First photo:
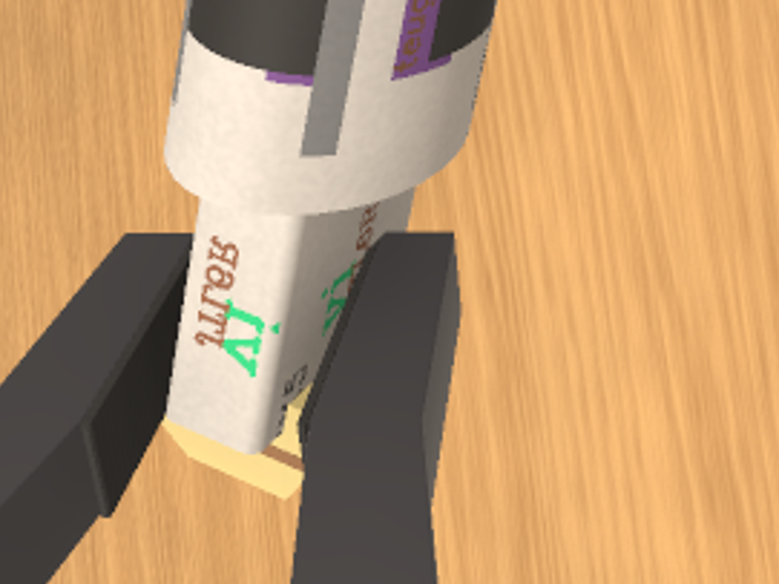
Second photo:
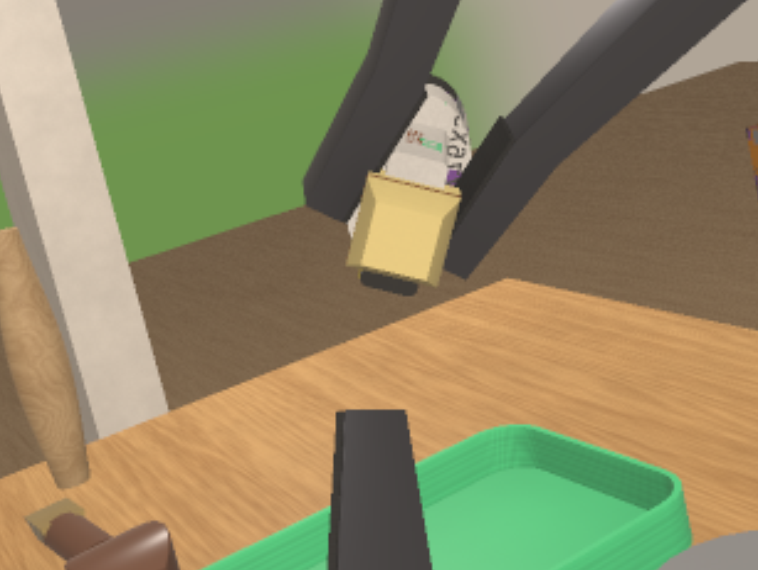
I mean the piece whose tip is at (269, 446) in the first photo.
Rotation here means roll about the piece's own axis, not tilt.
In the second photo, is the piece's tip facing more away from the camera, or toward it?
Toward
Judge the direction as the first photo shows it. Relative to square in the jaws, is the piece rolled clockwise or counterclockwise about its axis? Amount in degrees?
16 degrees clockwise
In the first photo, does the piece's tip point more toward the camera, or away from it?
Away
